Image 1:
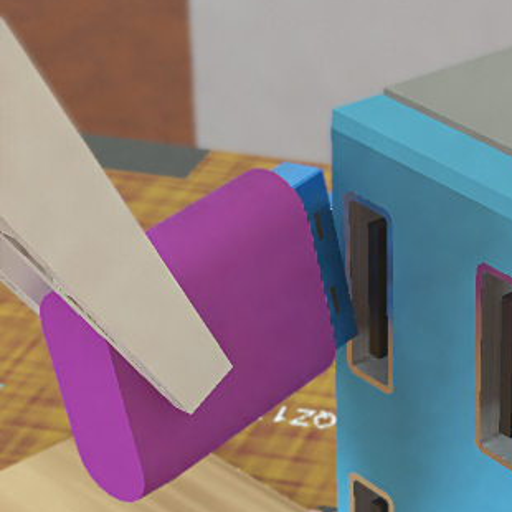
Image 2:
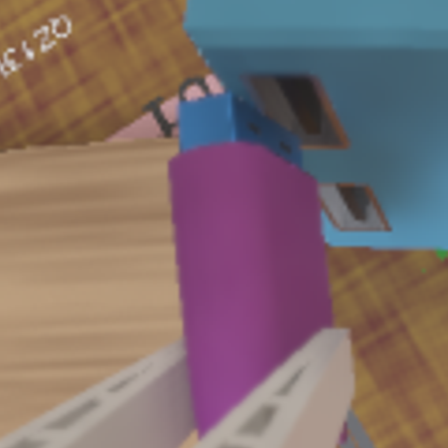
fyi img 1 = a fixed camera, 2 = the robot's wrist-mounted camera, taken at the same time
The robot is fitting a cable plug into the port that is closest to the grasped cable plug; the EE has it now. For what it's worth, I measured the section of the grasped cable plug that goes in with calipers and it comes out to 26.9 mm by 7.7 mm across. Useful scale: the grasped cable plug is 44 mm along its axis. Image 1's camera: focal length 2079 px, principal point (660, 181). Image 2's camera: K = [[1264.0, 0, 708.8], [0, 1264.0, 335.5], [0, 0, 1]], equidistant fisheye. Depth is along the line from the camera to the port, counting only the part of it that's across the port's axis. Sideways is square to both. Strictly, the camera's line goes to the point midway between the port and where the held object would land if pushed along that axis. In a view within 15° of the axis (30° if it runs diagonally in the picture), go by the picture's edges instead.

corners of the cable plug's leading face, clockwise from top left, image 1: (284, 160), (323, 168), (359, 334), (321, 325)
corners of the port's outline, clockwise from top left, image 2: (246, 75), (309, 76), (343, 146), (289, 145)
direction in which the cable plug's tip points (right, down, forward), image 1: [0.56, -0.42, 0.72]
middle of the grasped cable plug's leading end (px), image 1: (322, 248)
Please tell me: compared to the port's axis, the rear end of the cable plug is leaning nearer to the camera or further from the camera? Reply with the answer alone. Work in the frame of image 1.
nearer
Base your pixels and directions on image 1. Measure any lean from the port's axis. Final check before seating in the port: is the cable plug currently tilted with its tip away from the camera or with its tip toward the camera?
It is tilted with its tip 5° away from the camera.
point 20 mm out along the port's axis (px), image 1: (255, 339)
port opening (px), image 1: (369, 293)
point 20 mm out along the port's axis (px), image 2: (284, 253)
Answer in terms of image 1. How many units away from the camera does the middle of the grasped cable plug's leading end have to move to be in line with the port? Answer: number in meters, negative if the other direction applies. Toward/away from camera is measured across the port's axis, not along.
-0.0019
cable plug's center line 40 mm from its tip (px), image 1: (115, 384)
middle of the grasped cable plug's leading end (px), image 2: (242, 120)
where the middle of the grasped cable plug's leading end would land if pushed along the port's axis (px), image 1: (340, 241)
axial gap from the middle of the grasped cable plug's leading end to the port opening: 0.0033 m
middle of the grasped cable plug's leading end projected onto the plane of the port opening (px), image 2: (244, 97)
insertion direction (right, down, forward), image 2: [0.01, -0.98, 0.18]
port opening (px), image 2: (298, 113)
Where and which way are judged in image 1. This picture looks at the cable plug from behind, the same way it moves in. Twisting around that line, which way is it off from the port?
Counterclockwise.
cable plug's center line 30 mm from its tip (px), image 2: (264, 342)
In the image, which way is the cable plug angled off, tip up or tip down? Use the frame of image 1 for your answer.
Tip up
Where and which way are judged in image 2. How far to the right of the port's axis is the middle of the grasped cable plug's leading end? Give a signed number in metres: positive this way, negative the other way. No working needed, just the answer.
-0.0077
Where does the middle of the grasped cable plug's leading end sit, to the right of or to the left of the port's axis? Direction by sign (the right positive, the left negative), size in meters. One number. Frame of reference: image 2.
-0.0077
